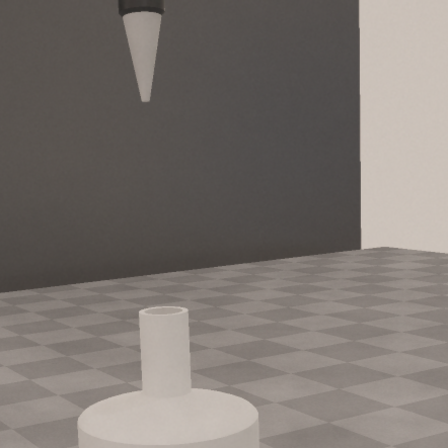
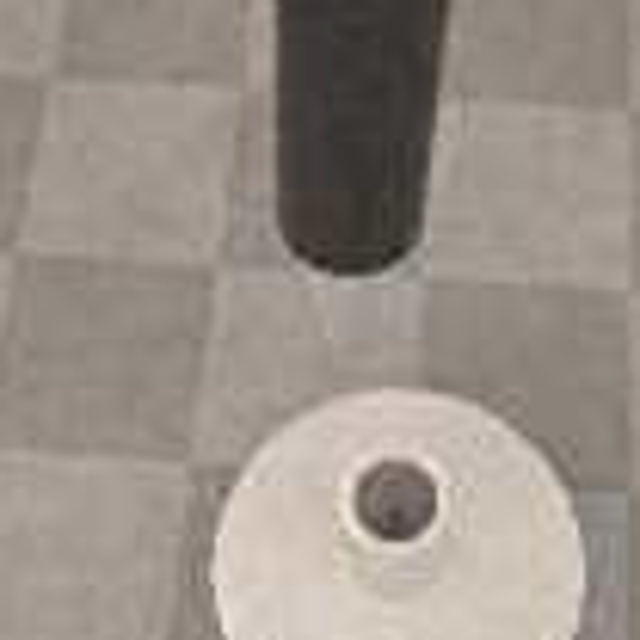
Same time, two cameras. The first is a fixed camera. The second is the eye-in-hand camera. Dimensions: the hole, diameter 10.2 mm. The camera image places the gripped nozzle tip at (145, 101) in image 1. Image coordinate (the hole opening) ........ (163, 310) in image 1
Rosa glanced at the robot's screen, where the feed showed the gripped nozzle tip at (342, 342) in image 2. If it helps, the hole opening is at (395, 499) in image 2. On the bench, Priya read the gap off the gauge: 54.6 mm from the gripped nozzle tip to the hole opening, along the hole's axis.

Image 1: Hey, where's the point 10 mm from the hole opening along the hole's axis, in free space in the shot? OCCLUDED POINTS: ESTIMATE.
(161, 273)
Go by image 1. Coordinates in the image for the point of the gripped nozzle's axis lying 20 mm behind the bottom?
(142, 21)
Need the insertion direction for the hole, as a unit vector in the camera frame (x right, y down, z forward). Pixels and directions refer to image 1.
[0.04, 0.99, 0.16]
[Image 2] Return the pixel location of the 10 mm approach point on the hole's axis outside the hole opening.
(394, 473)
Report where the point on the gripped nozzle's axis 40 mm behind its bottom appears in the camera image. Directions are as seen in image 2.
(357, 76)
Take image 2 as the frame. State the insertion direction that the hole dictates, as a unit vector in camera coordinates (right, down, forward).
[0.04, 0.48, 0.87]
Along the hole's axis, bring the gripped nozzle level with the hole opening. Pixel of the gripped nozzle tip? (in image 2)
(359, 518)
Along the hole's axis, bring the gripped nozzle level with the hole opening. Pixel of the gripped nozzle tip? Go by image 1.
(155, 314)
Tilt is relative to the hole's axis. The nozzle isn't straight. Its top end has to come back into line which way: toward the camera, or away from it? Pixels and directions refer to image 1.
toward
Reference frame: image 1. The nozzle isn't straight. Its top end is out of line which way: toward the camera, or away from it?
away
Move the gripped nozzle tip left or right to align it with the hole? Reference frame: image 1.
Right
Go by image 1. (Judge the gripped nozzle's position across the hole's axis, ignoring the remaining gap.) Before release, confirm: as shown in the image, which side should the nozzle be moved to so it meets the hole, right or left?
Right
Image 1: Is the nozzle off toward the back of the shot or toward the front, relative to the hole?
Toward the front
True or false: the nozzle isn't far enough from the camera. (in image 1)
True
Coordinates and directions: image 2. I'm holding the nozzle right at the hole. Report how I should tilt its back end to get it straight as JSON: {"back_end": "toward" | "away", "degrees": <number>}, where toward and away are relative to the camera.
{"back_end": "toward", "degrees": 5}
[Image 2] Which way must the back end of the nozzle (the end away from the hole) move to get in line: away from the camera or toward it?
Toward it
